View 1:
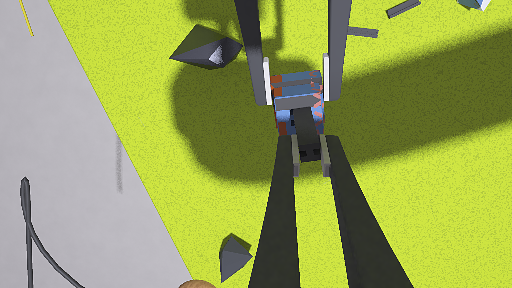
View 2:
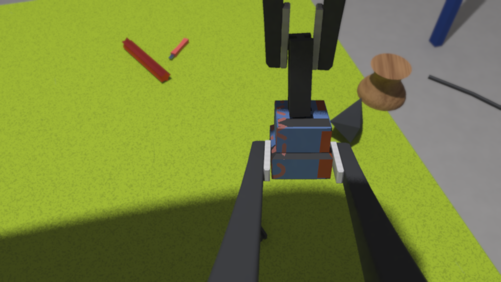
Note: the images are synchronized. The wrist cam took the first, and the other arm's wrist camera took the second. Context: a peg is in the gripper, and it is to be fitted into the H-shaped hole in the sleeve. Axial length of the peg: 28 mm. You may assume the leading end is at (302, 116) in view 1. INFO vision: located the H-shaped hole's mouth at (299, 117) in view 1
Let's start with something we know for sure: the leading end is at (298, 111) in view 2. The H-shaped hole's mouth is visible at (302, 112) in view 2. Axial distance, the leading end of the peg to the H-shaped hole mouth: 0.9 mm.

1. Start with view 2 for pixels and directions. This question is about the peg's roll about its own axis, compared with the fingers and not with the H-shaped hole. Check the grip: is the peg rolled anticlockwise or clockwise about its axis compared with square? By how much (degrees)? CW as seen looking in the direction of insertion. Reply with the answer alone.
Anticlockwise, 8°

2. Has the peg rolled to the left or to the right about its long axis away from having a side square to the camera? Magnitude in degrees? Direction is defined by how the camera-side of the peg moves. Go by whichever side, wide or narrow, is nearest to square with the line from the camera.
Right, 7°

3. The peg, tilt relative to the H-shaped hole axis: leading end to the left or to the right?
Right

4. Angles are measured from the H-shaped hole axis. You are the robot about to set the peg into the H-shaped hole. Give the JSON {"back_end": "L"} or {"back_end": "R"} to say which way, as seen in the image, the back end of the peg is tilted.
{"back_end": "L"}

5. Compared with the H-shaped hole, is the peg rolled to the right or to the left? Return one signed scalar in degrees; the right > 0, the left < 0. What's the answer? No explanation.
1

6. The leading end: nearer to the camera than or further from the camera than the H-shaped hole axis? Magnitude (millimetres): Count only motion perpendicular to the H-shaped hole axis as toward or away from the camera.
Nearer, 0.7 mm

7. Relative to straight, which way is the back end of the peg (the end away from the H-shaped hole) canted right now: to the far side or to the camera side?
Far side

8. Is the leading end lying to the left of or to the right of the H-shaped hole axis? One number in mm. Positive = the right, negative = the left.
-1.2

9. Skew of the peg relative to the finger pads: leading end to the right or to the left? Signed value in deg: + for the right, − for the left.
3
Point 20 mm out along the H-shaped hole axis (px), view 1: (302, 141)
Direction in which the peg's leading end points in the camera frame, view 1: [0.00, -0.52, 0.85]
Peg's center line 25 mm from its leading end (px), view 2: (300, 44)
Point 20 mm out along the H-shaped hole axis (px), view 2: (306, 61)
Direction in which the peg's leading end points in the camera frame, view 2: [0.05, 0.83, 0.56]
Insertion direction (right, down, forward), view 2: [0.01, 0.81, 0.59]
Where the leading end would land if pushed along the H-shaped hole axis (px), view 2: (298, 113)
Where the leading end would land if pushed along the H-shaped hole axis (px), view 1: (302, 115)

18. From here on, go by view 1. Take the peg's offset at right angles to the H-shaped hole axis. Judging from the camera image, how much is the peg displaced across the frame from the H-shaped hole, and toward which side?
1.3 mm toward the right

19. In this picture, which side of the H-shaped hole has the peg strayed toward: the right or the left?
It has strayed toward the right.
